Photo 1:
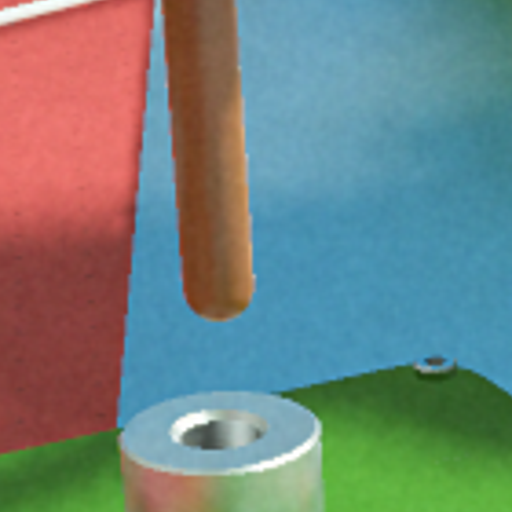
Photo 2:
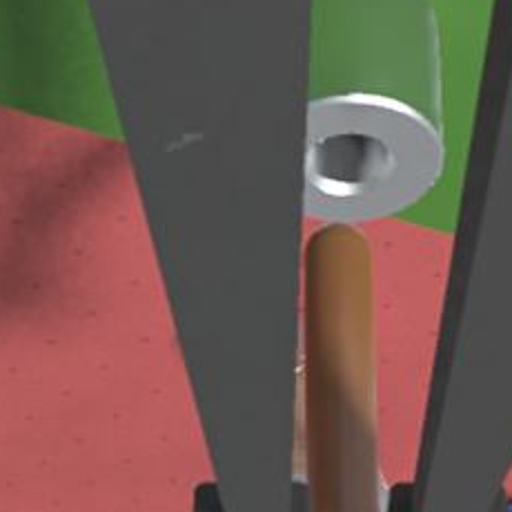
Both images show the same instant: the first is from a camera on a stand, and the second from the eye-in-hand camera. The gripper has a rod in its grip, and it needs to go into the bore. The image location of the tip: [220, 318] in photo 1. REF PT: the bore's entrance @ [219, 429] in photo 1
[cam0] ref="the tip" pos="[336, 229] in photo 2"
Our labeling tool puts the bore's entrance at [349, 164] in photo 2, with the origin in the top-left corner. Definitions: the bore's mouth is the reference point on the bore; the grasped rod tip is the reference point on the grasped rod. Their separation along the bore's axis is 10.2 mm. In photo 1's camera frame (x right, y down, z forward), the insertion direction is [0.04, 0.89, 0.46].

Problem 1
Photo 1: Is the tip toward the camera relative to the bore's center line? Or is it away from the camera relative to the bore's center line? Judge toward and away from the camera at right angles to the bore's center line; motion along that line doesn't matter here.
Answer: Away
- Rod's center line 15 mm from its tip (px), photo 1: [210, 168]
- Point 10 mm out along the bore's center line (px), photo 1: [212, 332]
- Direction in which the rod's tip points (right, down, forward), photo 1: [0.04, 0.88, 0.47]
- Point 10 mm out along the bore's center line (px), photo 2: [350, 244]
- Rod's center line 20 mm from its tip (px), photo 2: [340, 403]
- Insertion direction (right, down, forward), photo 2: [0.00, -0.92, 0.40]
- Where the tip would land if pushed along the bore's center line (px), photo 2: [335, 147]
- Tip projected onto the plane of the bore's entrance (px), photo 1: [227, 416]
